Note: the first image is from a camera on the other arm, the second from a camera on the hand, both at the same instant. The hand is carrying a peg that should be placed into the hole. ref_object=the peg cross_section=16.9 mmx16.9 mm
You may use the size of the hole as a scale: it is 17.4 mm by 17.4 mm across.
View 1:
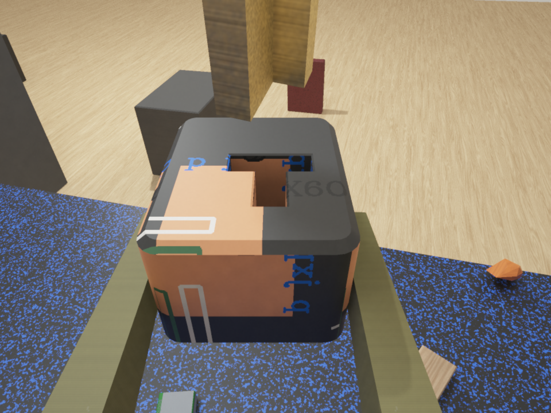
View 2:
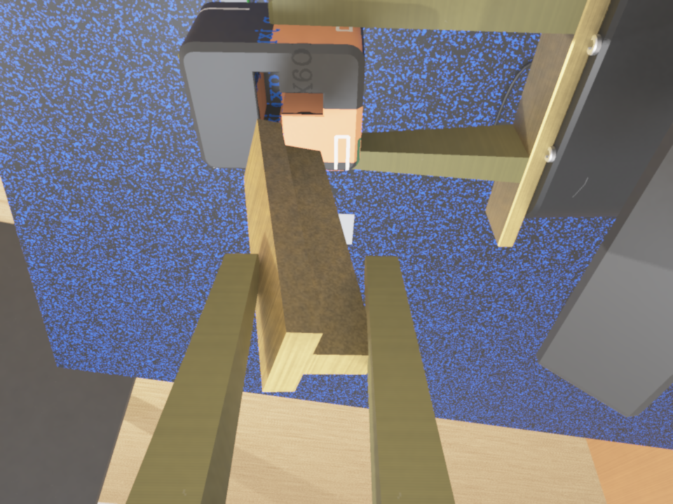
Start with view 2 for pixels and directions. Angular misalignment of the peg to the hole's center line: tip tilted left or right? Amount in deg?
10.8 deg left
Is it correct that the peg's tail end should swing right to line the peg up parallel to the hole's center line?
no
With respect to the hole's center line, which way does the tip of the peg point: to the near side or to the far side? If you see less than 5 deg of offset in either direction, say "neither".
neither
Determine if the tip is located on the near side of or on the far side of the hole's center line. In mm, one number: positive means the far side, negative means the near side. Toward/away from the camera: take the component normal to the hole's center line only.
3.0
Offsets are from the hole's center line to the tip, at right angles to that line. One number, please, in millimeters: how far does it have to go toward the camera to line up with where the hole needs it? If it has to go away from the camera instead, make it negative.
+3.0 mm
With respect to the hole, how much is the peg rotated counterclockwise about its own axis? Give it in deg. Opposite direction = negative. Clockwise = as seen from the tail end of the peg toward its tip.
-17.4
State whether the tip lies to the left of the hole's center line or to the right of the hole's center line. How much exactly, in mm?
0.4 mm right
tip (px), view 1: (251, 88)
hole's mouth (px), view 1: (270, 177)
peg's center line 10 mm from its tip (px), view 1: (249, 30)
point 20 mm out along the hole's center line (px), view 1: (269, 79)
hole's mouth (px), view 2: (290, 104)
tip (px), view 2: (284, 155)
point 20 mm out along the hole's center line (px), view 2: (283, 148)
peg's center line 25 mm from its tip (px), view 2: (297, 223)
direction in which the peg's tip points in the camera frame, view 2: [-0.18, -0.71, 0.68]
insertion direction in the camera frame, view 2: [0.01, -0.73, 0.68]
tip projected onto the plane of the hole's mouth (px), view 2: (290, 114)
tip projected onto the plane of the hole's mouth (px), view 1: (255, 177)
